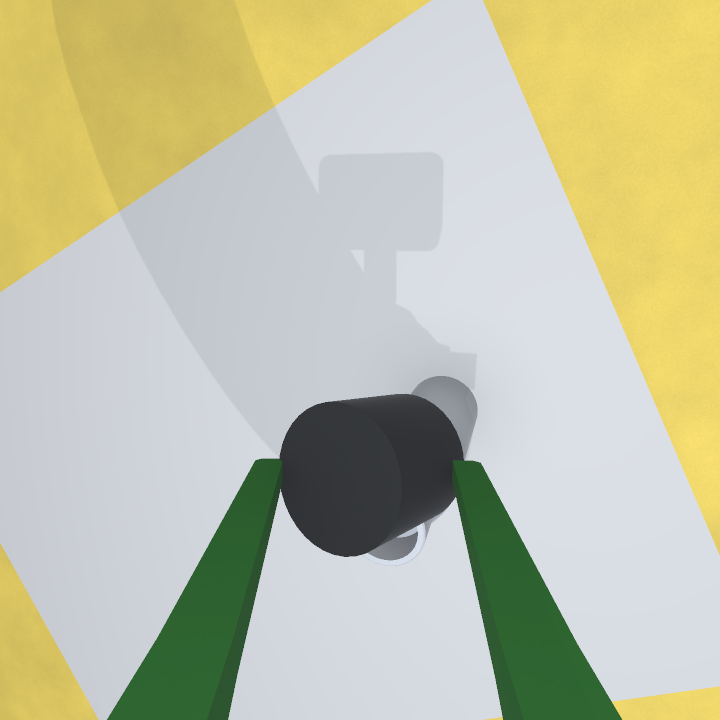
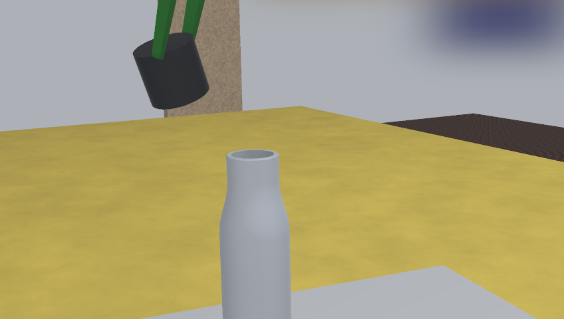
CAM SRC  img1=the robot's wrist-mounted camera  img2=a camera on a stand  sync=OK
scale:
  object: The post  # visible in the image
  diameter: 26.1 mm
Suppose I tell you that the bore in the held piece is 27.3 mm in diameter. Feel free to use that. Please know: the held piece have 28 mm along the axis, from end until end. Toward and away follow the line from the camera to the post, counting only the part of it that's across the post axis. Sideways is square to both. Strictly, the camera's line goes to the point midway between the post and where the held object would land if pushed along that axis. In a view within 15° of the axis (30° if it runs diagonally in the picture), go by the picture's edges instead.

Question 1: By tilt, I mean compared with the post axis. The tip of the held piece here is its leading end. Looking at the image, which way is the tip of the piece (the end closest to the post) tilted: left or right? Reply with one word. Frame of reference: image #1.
right

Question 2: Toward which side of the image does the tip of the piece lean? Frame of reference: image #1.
Right

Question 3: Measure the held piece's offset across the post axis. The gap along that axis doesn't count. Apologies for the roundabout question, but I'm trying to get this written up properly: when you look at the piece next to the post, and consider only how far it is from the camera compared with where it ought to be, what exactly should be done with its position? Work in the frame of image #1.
Move it farther from the camera

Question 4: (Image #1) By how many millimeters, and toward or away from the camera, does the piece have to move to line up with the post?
39.8 mm away from the camera.

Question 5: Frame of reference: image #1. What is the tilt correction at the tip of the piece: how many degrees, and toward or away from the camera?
3° toward the camera
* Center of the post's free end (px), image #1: (384, 529)
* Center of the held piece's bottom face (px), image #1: (405, 457)
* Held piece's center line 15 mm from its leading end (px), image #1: (371, 467)
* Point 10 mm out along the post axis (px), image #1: (375, 547)
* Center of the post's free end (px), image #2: (252, 154)
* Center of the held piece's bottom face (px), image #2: (180, 95)
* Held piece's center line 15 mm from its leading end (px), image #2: (171, 68)
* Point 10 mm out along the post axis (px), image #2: (251, 134)
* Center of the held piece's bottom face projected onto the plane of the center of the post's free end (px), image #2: (183, 149)
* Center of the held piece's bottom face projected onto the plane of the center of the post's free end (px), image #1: (426, 418)

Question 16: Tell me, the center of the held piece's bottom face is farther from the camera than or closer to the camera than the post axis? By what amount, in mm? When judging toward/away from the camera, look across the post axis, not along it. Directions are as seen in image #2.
19.5 mm farther
